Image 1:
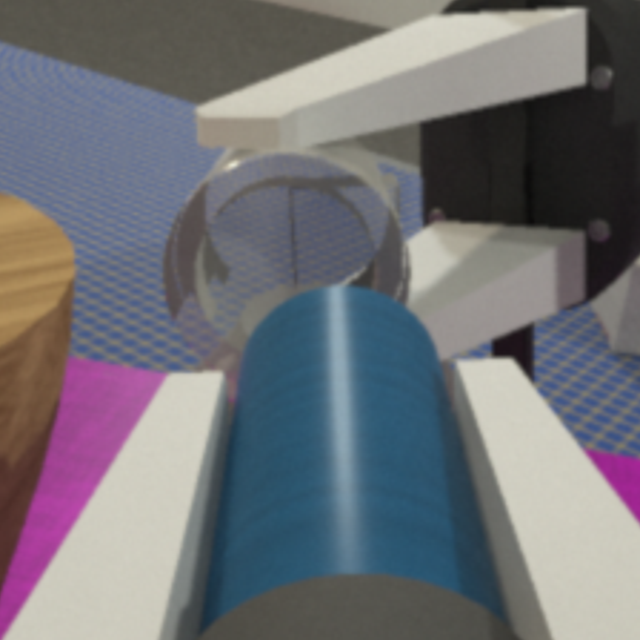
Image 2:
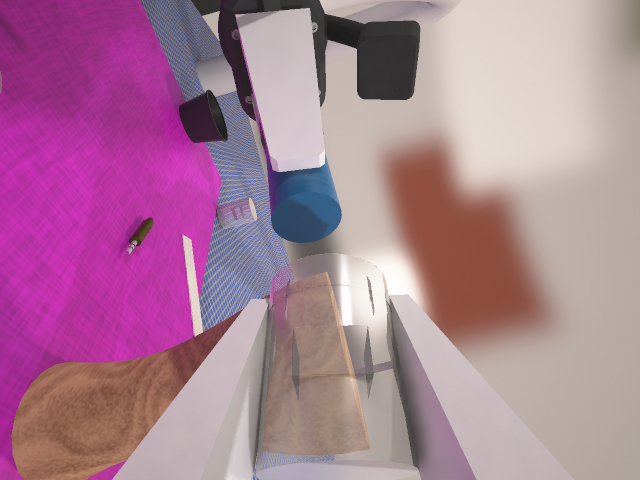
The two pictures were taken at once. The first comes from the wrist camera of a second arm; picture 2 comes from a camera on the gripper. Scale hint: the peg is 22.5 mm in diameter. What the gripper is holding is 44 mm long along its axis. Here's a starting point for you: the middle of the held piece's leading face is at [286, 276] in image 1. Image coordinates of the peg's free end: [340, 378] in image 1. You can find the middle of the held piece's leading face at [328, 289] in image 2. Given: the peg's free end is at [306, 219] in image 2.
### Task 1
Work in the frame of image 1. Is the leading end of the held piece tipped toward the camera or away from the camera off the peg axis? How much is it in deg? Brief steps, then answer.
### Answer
Leading end at [286, 276]
30 mm back along its center line: [294, 227]
If it were straight, that would be at [291, 204]
The difference has a component of 22.5 px away from the camera
At about 5.87 px/mm, that's 22.5 / 5.87 = 3.8 mm
Its rear end leans asin(3.8 / 30) = 7° that way, so its leading end points toward the camera
So: toward, 7 deg
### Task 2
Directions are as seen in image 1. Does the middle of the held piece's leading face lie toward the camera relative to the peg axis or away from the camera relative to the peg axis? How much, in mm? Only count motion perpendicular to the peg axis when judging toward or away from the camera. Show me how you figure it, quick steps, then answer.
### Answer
Image 1: leading end at [286, 276], peg at [340, 378]
Image 2: leading end at [328, 289], peg at [306, 219]
Let g be the gap along the axis, d the offset away from image 1's camera, and s the offset to the right in image 1
s ≈ -6.6 mm
In image 1 it looks 13.6 mm out along the axis: 0.48 g - 0.88 d - 0.05 s = 13.6
In image 2 it looks 20.8 mm out along the axis: 0.71 g + 0.01 d - 0.71 s = 20.8
Solving: g = 22.7 mm, d = -2.7 mm
So: toward, 2.7 mm
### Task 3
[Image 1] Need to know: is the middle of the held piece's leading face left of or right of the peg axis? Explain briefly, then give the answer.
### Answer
Leading end at [286, 276], peg at [340, 378]
Gap along the axis ≈ 22.9 mm
Pushed straight on, it lands at [280, 357]
Its miss has a component of 59.5 px left
Scale that way ≈ 9.03 px/mm
Offset = 59.5 / 9.03 = 6.6 mm
So: left
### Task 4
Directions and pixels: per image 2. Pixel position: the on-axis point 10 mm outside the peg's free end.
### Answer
[311, 242]
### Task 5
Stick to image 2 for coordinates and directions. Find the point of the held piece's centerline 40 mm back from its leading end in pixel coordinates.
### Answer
[335, 449]
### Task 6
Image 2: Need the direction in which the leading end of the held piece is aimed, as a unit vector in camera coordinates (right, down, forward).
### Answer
[-0.02, -0.75, 0.66]
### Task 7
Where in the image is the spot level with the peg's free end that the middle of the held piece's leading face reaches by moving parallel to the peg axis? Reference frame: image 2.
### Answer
[317, 231]
